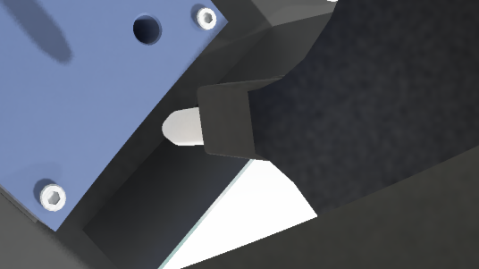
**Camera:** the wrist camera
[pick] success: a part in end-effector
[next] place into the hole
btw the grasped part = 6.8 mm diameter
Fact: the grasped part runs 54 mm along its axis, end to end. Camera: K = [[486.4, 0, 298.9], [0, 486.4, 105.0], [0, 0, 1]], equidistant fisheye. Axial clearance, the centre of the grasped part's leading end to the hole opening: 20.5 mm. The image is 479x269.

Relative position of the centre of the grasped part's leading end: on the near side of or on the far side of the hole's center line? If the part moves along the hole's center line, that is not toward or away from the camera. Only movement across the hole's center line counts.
near side
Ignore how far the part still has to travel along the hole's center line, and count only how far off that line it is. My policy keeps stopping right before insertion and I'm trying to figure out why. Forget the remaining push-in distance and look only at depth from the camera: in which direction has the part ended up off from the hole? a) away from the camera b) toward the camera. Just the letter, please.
b
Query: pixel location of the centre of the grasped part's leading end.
(171, 128)
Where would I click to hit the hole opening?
(147, 28)
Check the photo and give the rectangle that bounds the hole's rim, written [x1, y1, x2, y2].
[133, 14, 160, 43]
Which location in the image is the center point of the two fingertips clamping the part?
(253, 111)
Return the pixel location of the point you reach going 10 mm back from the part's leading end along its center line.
(195, 126)
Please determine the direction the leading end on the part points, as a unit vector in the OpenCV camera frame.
[-0.66, 0.08, 0.75]
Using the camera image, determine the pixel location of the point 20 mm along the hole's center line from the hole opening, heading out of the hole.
(184, 8)
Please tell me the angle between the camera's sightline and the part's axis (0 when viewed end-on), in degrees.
26
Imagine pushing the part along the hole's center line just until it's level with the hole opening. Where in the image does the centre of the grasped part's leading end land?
(134, 132)
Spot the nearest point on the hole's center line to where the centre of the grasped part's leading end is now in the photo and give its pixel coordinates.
(186, 8)
